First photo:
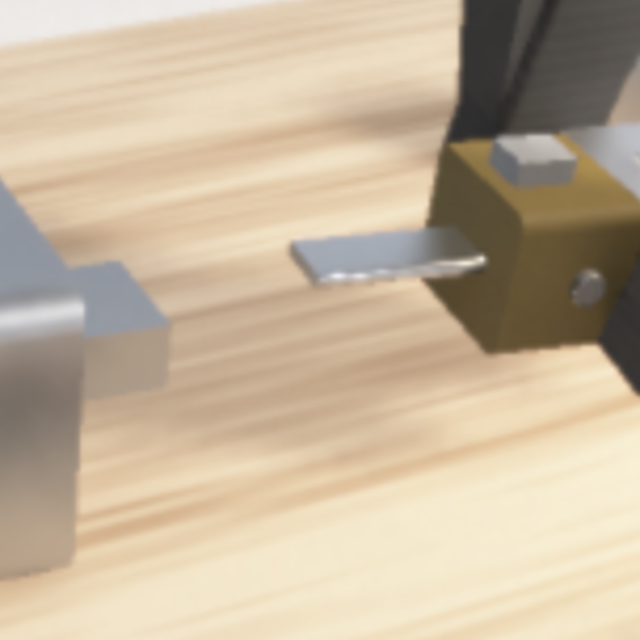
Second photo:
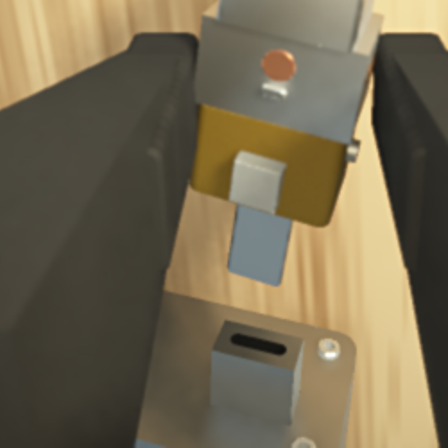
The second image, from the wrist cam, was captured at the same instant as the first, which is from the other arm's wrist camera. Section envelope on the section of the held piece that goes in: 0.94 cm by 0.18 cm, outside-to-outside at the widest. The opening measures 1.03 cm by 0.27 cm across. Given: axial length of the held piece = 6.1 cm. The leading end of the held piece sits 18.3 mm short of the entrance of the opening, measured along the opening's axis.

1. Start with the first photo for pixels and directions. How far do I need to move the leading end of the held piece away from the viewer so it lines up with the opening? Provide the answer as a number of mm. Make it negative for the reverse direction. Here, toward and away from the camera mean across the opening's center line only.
1.6
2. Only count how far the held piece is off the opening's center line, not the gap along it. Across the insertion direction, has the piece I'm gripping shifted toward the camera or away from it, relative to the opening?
It has shifted toward the camera.
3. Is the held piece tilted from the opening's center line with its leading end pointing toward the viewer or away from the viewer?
away
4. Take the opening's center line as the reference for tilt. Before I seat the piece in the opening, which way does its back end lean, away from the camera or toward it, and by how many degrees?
Toward the camera, by 4.7 degrees.
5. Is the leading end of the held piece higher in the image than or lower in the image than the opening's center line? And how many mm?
3.5 mm higher
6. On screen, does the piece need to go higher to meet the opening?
No
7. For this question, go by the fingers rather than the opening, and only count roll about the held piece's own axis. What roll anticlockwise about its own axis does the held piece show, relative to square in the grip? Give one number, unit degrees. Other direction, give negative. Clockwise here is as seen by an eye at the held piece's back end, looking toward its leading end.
-15.0
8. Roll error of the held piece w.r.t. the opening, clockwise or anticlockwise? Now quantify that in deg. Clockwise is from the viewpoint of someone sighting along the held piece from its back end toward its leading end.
0.6° clockwise
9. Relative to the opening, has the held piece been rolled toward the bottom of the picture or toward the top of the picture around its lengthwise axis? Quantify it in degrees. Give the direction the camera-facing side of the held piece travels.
0.6° up
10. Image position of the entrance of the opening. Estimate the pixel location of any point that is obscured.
(142, 323)
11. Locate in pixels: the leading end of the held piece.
(302, 264)
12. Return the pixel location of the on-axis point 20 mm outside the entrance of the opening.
(312, 296)
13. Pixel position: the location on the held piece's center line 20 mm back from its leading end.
(474, 248)
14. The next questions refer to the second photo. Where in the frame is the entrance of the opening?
(258, 344)
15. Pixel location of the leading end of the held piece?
(254, 276)
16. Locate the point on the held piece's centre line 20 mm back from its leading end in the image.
(271, 173)
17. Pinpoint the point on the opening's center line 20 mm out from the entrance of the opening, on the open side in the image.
(263, 252)
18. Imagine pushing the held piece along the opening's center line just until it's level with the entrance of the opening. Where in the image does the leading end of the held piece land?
(250, 361)
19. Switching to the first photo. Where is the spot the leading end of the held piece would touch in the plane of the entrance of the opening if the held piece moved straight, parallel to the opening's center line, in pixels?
(144, 287)
